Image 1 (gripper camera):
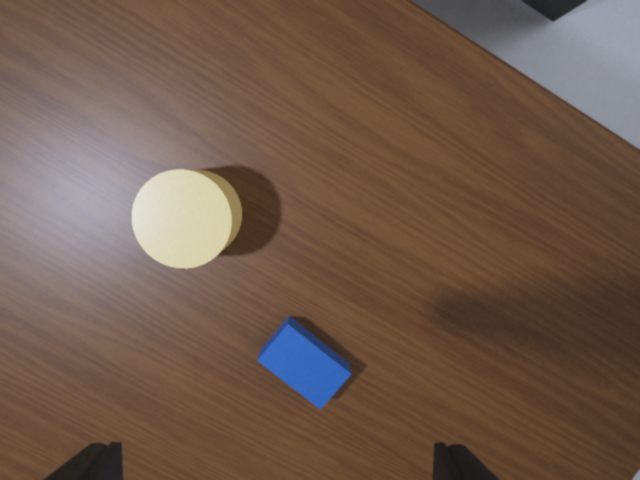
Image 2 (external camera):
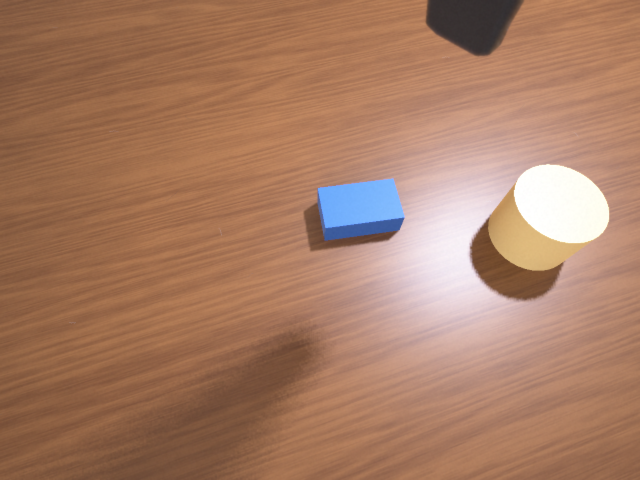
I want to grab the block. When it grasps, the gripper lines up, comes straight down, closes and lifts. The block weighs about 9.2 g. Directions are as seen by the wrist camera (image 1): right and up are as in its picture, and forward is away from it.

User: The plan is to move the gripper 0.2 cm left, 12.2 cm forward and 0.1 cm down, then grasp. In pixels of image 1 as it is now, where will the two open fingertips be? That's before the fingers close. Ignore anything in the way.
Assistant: (231, 339) and (365, 340)

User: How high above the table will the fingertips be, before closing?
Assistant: 0.8 cm

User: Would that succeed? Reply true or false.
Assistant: false
